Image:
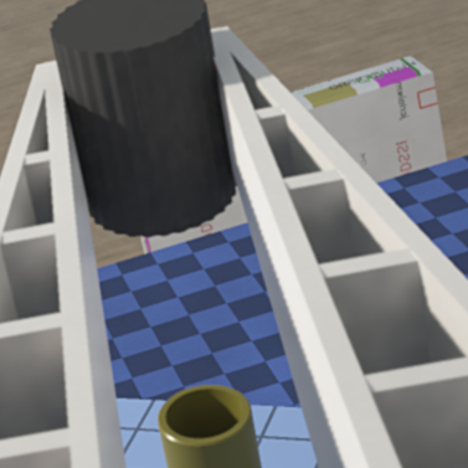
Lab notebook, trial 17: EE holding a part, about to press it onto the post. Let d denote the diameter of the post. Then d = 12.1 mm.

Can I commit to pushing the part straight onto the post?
Yes. It's lined up and straight, so slide it straight on.
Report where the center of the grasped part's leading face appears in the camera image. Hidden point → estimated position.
(161, 196)
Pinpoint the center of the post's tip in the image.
(203, 413)
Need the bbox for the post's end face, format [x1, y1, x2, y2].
[157, 383, 251, 444]
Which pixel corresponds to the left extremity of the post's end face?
(157, 421)
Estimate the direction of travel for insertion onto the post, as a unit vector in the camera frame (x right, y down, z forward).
[0.22, 0.87, 0.43]
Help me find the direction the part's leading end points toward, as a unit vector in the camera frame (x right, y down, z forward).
[0.22, 0.87, 0.43]
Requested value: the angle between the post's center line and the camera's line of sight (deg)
52°
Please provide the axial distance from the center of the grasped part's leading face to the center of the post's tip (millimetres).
32.8 mm
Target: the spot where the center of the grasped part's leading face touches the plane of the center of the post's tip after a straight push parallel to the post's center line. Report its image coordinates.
(204, 414)
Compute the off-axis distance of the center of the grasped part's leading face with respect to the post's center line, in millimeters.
0.2 mm
